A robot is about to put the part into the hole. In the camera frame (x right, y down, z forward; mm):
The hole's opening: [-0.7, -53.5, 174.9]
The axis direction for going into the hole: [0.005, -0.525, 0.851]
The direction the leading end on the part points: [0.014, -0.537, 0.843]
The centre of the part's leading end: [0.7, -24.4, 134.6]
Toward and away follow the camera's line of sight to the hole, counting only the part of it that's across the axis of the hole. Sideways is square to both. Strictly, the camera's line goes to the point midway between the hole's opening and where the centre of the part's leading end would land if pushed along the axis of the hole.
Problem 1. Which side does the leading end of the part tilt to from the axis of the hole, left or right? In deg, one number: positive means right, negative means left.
0.5
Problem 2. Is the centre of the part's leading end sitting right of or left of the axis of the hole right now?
right
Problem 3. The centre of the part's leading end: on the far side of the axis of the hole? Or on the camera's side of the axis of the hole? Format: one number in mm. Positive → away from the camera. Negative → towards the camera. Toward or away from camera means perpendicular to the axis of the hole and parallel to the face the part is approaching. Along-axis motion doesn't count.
3.6
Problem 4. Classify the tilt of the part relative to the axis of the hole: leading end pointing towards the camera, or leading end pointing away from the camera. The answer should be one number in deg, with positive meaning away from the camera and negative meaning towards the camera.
-0.9
